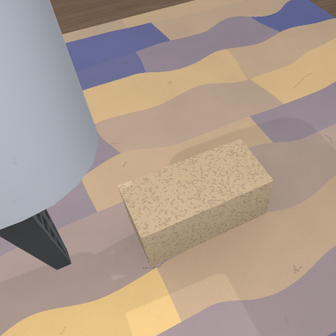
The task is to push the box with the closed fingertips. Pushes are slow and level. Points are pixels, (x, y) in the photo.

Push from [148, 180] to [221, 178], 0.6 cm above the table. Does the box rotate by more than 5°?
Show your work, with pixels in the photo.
In the photo, it goes mostly right.
The center of mass is at [197, 200]. Projected to the push's height, it's at [197, 208].
The push's line passes above the center of mass.
Pushing right, above the center of mass, turns it clockwise.
Answer: Yes
